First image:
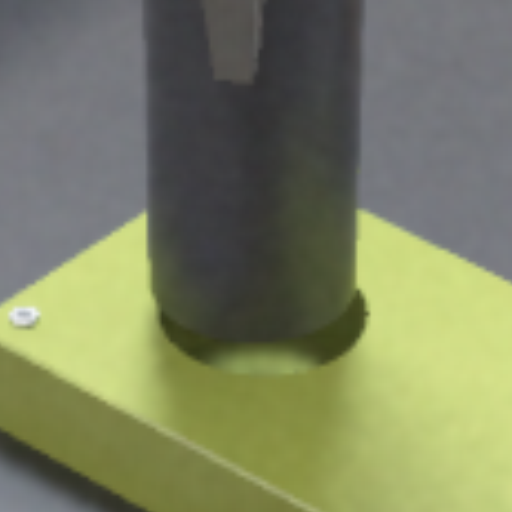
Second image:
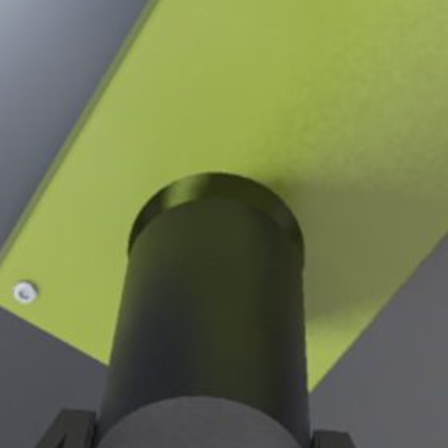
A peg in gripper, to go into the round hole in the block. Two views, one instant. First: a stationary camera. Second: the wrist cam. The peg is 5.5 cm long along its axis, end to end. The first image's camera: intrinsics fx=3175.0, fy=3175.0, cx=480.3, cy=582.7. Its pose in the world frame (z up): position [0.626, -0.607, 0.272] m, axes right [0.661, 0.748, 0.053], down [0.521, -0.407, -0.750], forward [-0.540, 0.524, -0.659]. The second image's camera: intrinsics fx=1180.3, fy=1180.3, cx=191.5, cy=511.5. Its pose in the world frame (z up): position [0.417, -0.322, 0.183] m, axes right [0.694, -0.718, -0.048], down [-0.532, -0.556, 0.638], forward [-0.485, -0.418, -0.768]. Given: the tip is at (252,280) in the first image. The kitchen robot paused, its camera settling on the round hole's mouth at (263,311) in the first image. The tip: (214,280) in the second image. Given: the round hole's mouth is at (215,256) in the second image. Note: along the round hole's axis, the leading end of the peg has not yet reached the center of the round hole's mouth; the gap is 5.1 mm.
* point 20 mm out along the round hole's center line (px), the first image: (264,192)
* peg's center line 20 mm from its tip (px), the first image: (253,159)
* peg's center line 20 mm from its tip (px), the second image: (209,345)
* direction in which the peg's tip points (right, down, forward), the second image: [0.05, -0.64, 0.77]
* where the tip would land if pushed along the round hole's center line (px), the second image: (215,265)
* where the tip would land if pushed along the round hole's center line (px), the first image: (252,310)

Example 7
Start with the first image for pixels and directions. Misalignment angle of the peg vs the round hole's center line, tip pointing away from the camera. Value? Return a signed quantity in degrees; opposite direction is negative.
0
